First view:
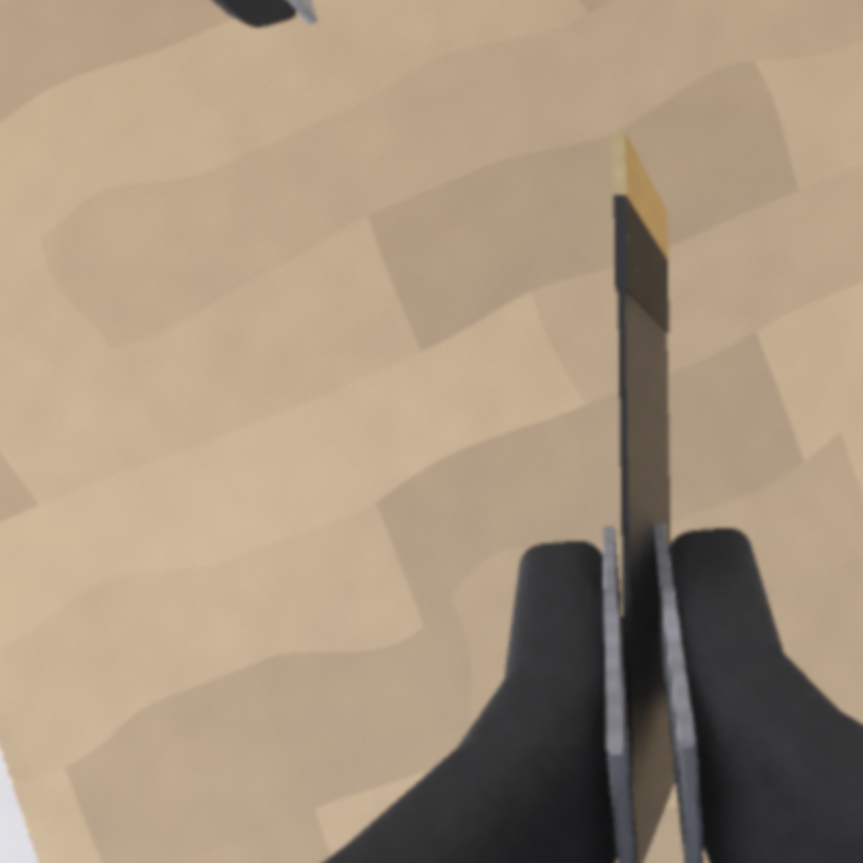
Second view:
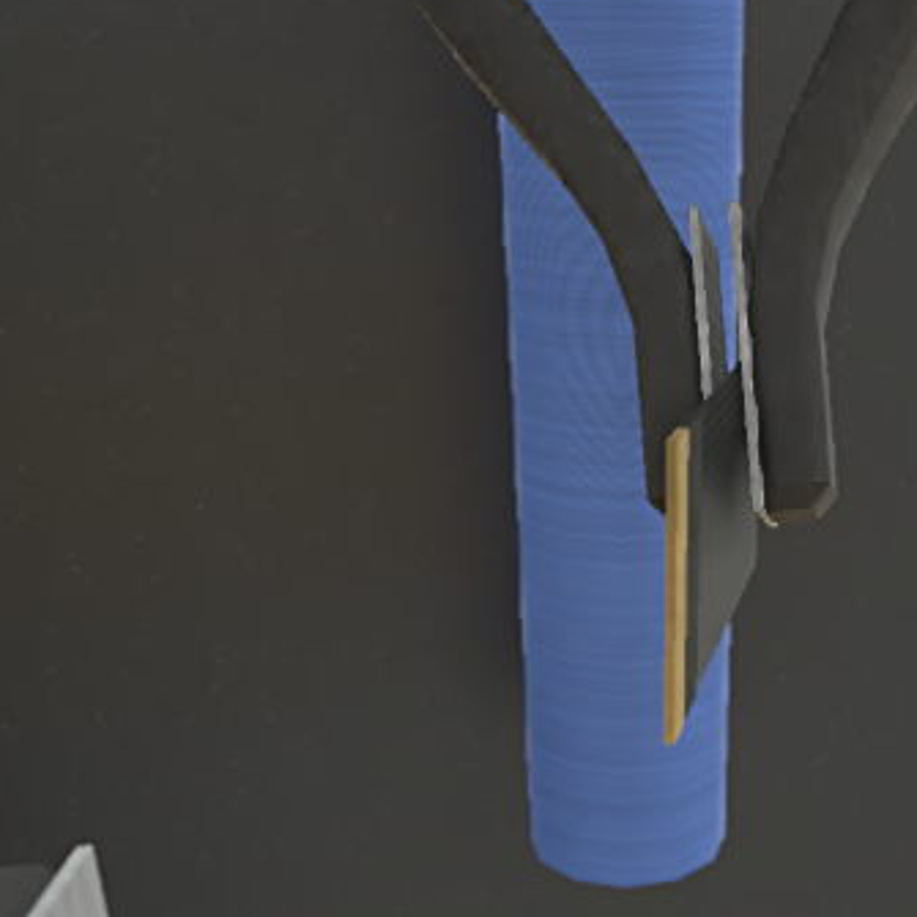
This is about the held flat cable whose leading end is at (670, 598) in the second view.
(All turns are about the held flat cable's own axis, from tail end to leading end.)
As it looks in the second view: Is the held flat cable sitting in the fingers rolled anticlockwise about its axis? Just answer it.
No

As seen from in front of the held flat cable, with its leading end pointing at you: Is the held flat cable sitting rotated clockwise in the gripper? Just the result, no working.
Yes

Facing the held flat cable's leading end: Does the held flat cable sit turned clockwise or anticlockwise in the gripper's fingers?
Clockwise

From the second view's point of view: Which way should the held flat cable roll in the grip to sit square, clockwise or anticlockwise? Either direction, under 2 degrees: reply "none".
Anticlockwise
